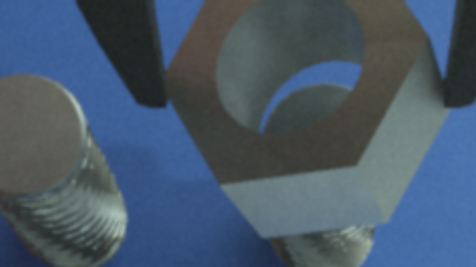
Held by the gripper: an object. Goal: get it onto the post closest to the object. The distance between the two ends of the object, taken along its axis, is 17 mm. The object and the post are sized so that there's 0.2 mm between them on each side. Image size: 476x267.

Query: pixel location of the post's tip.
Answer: (324, 143)

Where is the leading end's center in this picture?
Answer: (325, 127)

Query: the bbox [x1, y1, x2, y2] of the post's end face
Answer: [264, 84, 384, 202]

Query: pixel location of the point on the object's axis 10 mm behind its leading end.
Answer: (304, 89)

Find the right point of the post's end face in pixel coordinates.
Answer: (385, 145)

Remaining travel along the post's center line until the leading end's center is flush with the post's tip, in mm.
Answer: 5.6 mm

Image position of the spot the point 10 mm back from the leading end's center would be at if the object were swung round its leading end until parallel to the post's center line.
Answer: (327, 94)

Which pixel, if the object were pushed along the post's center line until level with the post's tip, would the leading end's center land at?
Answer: (324, 143)

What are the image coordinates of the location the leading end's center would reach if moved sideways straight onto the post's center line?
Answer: (325, 127)

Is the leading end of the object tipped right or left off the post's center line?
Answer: right

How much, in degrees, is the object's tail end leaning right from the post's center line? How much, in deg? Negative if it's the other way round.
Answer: -18

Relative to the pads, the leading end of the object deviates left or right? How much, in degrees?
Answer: 17° right

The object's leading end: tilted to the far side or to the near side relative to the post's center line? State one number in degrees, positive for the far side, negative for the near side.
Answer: -5

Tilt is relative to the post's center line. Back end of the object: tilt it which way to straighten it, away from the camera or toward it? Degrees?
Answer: Toward the camera, 5°

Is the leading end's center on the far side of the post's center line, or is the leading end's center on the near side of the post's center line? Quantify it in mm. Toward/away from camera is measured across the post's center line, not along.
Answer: 0.0 mm

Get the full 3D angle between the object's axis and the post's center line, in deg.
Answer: 18
